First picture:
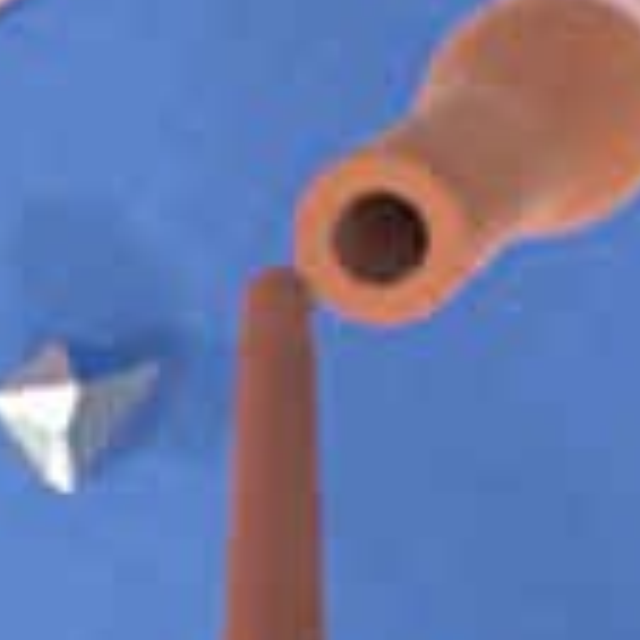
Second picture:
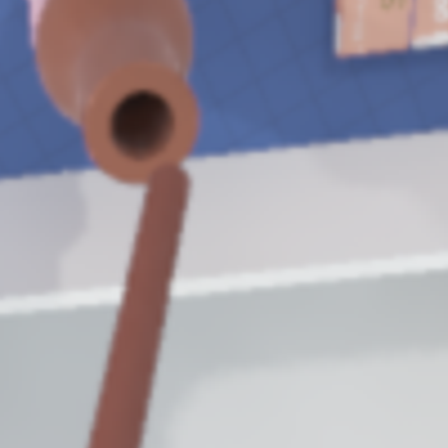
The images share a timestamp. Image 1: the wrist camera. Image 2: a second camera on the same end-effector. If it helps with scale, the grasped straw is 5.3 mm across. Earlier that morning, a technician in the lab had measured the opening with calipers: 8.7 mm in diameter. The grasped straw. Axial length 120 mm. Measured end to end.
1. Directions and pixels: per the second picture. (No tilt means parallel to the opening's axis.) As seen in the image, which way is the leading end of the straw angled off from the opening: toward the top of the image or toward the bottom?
top
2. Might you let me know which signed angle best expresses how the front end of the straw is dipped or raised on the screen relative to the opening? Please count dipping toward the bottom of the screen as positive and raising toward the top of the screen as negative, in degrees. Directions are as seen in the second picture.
-16.1°
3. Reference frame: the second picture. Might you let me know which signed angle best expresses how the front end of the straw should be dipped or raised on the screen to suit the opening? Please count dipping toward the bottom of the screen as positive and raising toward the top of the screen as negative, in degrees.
+16.1°
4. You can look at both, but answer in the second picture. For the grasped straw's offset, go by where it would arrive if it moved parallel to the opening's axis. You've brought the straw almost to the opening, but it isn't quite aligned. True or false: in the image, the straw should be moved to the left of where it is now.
True
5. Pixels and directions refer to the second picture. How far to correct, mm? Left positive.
1.3 mm
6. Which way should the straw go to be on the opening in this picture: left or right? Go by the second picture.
left
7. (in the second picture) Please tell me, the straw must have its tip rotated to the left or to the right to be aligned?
To the left.
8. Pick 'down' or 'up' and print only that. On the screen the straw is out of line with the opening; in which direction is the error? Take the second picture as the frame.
down
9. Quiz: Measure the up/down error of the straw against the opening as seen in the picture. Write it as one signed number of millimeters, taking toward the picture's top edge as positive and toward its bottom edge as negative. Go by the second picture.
-0.9 mm
